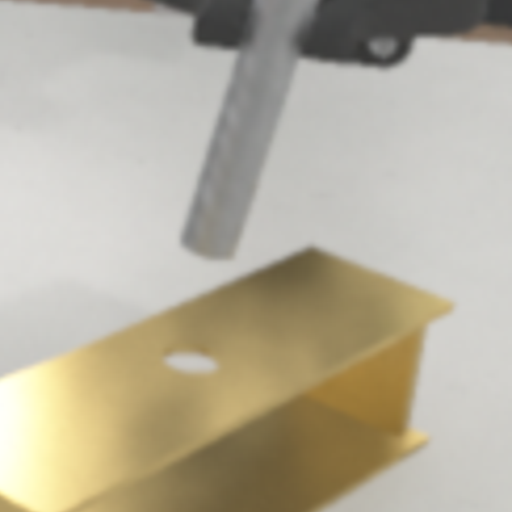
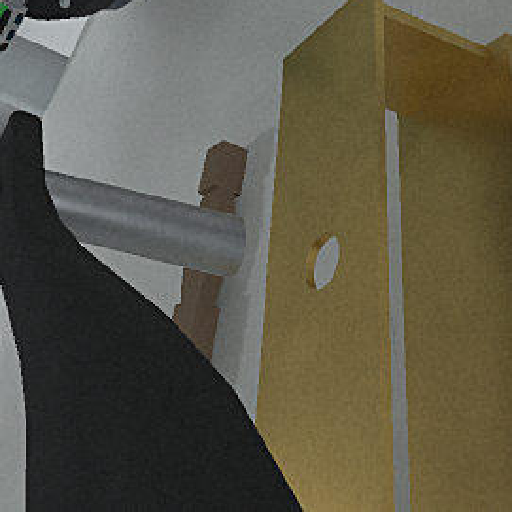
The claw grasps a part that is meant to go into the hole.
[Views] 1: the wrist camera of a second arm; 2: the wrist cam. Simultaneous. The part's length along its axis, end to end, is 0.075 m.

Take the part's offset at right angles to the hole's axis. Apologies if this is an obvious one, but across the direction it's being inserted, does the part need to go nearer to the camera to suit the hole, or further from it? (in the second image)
further
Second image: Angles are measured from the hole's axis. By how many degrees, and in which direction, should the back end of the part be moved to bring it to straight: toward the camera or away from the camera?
4°, toward the camera
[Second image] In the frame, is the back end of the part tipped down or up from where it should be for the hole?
down
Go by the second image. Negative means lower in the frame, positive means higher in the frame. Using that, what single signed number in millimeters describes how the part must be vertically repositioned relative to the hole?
+3.2 mm
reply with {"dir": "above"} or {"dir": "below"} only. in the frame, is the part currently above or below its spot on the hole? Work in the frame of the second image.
{"dir": "below"}
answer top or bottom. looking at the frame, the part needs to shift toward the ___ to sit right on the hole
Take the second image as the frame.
top
